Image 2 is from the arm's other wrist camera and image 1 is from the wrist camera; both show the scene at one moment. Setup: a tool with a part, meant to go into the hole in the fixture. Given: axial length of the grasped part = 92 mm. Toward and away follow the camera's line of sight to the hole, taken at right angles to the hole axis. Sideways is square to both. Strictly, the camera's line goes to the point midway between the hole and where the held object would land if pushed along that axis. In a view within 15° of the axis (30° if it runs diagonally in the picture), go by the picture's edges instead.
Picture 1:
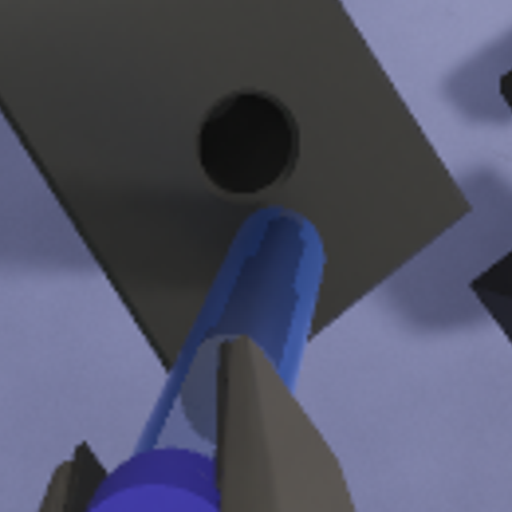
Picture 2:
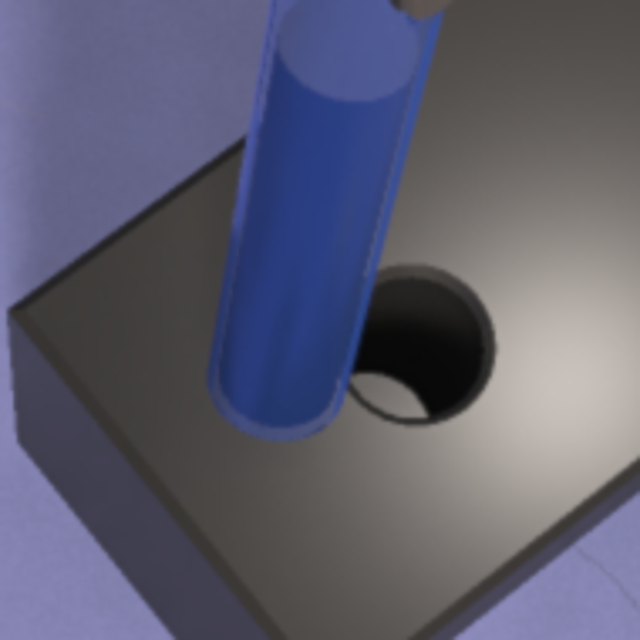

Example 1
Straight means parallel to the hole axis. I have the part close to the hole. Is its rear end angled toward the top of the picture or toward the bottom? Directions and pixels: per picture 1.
Top
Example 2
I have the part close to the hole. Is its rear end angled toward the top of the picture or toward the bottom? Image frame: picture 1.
Top
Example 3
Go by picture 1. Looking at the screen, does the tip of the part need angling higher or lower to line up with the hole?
Higher
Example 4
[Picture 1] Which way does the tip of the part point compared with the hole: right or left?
Right
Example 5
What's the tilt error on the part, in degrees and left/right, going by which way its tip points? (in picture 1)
19° right
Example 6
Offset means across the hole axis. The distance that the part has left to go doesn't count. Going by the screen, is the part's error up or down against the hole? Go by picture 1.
The error is down on the screen.
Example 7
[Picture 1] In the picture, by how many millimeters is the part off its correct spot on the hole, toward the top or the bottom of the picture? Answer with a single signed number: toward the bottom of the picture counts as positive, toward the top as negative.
+14.8 mm
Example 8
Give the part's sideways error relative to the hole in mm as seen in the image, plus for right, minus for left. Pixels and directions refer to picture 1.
+4.2 mm
